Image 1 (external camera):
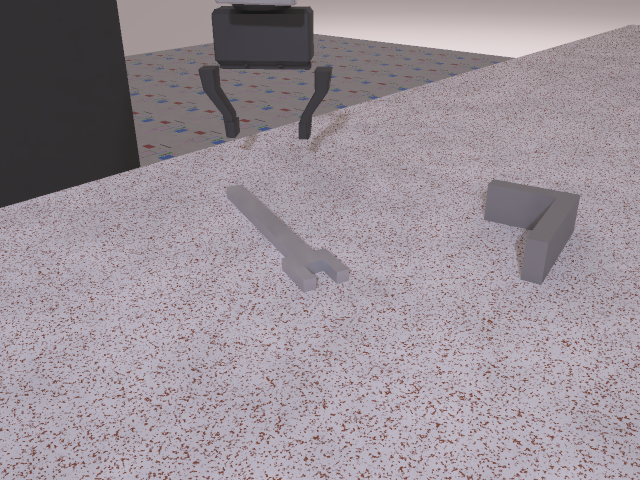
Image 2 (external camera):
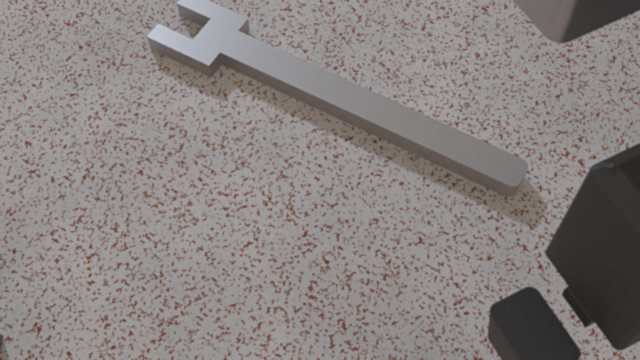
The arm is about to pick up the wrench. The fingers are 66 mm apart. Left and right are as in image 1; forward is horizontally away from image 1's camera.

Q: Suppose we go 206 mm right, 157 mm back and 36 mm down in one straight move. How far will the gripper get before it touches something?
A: About 196 mm
